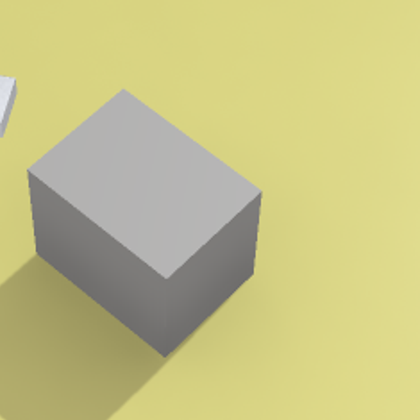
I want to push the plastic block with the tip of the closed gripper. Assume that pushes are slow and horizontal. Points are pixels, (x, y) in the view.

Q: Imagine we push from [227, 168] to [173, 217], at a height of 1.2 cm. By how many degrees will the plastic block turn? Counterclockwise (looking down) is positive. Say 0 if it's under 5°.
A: 0
